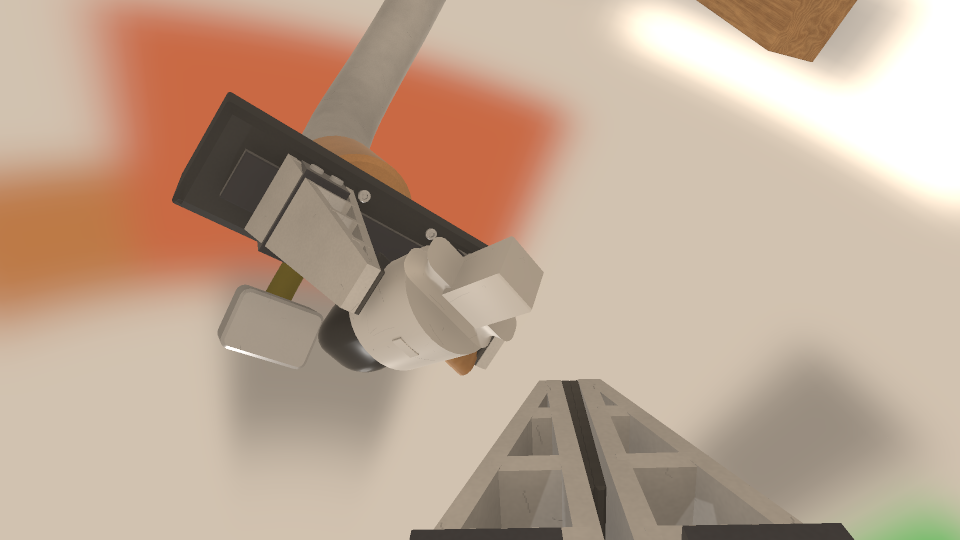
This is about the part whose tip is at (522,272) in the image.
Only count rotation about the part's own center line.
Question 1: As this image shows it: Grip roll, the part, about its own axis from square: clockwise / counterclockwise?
clockwise

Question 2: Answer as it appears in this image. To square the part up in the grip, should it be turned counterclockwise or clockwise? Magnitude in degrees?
17° counterclockwise

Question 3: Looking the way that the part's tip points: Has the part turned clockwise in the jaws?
no
